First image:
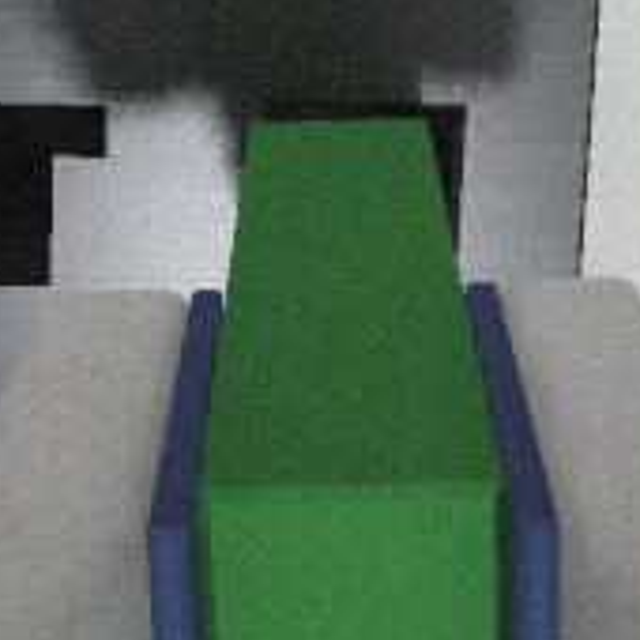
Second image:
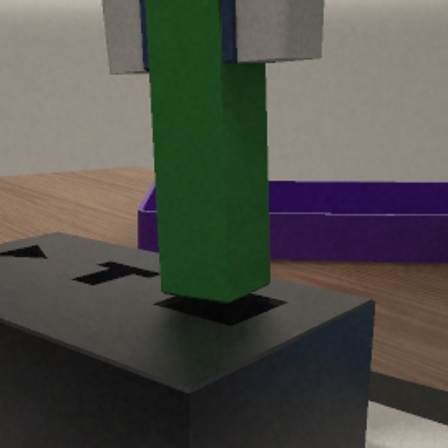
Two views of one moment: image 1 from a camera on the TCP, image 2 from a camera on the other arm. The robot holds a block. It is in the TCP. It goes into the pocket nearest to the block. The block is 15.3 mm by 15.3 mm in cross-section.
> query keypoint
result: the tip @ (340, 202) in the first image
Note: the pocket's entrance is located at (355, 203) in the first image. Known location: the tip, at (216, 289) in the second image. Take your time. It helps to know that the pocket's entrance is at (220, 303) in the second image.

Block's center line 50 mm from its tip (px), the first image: (349, 471)
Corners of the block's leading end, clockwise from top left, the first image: (256, 127), (419, 122), (422, 276), (263, 281)
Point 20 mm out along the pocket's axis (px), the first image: (376, 282)
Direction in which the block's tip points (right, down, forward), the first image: [0.02, -0.21, 0.98]
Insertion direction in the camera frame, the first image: [-0.04, -0.19, 0.98]
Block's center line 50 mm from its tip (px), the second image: (205, 22)
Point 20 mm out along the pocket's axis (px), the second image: (222, 200)
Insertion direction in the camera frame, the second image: [0.01, 0.97, 0.22]
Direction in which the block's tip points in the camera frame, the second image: [0.06, 0.98, 0.20]
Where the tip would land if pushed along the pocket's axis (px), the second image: (216, 300)
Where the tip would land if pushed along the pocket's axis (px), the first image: (338, 195)
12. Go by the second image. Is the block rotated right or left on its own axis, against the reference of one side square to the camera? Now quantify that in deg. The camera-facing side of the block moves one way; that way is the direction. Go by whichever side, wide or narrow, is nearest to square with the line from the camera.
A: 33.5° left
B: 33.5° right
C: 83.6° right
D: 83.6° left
A
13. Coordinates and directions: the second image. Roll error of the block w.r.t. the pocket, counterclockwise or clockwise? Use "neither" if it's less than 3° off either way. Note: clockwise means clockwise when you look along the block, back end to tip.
Counterclockwise
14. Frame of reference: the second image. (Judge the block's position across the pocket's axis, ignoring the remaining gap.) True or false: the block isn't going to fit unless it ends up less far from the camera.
True
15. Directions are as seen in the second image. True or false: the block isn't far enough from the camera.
False
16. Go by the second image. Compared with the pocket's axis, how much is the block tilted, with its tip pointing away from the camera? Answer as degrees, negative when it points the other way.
-1.2
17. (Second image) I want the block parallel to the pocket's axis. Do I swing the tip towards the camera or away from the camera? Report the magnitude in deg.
Away, 1.2°
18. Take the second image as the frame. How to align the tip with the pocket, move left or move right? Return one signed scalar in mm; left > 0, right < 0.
-1
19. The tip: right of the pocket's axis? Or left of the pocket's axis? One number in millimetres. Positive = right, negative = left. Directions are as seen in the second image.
-1
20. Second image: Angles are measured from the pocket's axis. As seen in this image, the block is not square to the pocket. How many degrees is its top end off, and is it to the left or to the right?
3.3 degrees, to the left
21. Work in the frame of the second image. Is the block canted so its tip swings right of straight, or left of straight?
Right
